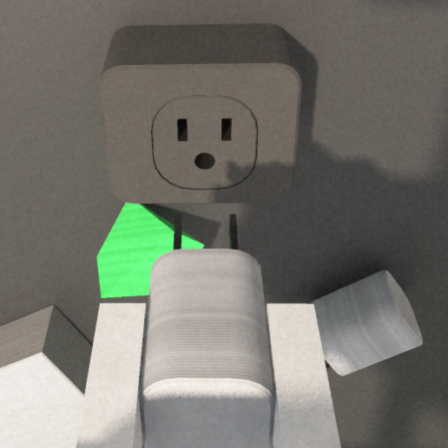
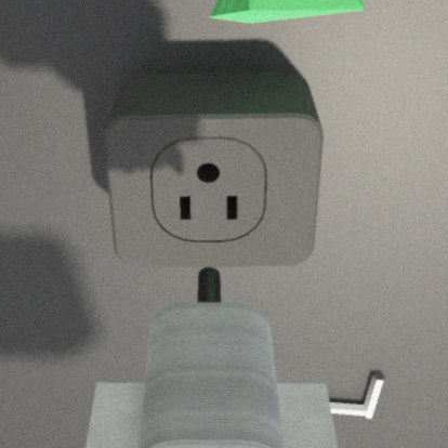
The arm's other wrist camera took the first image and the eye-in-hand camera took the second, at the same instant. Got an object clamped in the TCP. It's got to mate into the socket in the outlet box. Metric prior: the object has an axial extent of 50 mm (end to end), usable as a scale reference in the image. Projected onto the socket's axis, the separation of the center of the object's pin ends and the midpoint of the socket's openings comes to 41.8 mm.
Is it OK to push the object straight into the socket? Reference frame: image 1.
No. Shift the object 0.5 mm further from the camera. Then push it straight in.
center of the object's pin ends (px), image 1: (205, 239)
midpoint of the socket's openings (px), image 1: (204, 144)
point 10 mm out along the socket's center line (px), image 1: (204, 164)
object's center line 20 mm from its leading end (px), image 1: (206, 302)
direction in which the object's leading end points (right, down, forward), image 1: [0.04, -0.53, 0.85]
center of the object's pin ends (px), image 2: (209, 295)
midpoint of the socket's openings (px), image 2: (208, 191)
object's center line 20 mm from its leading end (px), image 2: (210, 362)
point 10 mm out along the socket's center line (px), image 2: (208, 212)
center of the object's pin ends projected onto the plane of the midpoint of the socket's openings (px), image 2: (208, 193)
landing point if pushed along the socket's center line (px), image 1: (204, 143)
